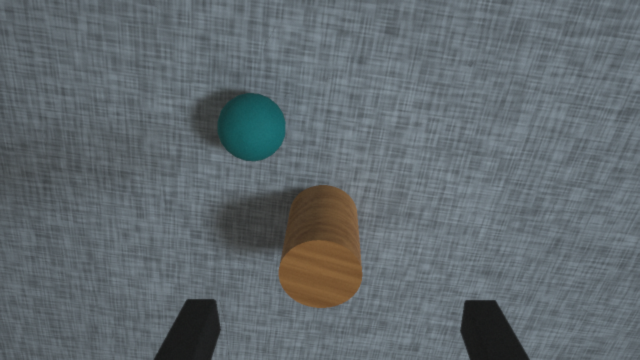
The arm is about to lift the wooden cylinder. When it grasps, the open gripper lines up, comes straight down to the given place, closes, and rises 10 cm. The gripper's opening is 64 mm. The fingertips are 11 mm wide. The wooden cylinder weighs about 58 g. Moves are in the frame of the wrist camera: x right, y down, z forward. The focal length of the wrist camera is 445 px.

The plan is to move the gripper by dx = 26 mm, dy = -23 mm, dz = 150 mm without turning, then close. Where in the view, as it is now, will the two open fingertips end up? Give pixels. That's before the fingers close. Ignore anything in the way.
(317, 202) and (425, 201)

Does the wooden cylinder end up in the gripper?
No
